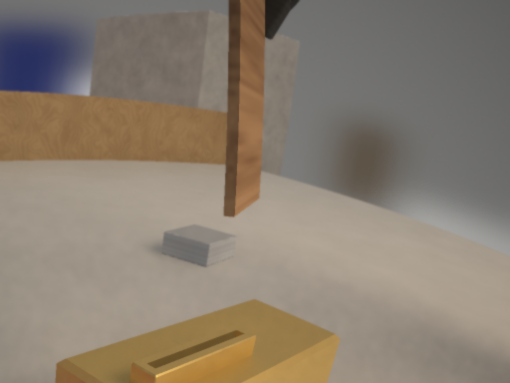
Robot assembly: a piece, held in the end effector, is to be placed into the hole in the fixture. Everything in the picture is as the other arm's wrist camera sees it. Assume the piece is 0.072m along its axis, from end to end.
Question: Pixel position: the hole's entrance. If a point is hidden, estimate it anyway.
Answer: (200, 347)
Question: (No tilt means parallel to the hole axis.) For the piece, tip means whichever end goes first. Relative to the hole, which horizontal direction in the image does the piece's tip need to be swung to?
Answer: Left
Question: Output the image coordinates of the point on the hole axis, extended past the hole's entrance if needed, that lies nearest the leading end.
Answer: (225, 204)
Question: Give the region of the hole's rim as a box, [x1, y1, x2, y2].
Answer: [146, 329, 244, 368]
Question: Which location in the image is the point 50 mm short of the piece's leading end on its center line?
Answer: (249, 11)
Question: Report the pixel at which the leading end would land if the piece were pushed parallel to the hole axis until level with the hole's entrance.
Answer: (217, 346)
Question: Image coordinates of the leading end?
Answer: (243, 206)
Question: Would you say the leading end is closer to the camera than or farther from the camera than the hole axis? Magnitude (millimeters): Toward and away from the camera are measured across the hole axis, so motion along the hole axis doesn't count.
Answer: farther, 2.7 mm
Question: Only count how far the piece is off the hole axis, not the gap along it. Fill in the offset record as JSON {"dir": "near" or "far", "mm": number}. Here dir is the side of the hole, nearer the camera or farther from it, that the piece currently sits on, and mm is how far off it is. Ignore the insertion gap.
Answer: {"dir": "far", "mm": 2.7}
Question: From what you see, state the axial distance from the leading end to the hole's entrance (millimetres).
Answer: 39.7 mm
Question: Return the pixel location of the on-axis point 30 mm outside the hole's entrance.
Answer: (219, 241)
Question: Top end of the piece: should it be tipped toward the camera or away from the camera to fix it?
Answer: toward
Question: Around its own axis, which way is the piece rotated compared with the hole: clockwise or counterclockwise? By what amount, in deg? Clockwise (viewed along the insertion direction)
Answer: counterclockwise, 23.9°
